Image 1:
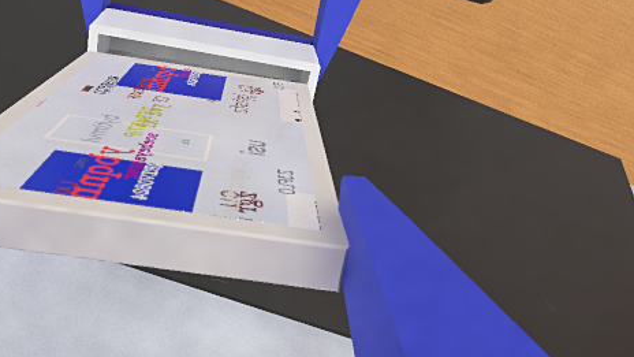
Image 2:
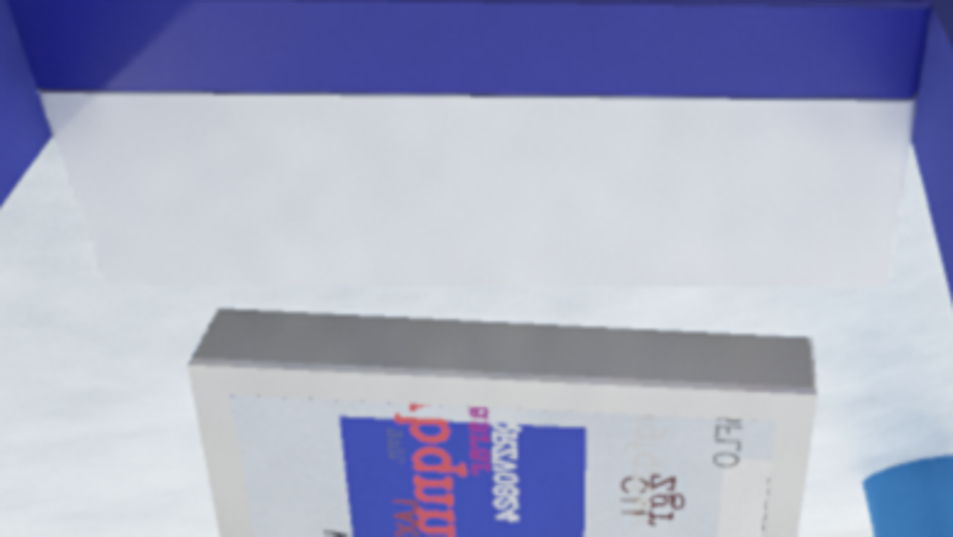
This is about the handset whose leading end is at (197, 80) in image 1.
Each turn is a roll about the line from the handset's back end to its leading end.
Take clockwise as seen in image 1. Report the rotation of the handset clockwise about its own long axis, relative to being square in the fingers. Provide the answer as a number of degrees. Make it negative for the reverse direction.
6
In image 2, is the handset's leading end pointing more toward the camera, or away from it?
toward
